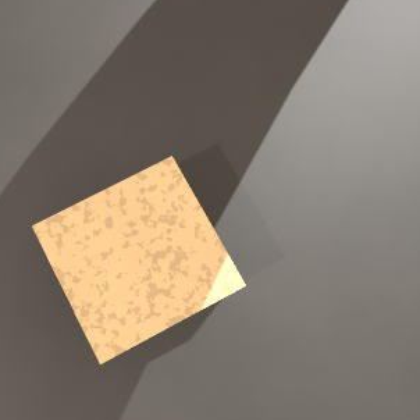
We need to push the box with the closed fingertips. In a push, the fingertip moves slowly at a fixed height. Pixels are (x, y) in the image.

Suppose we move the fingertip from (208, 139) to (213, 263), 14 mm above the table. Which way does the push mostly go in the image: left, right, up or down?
down

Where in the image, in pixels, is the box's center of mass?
(136, 259)

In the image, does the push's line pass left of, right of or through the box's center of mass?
Right of it

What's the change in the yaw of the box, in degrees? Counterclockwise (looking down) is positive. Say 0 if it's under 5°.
-13
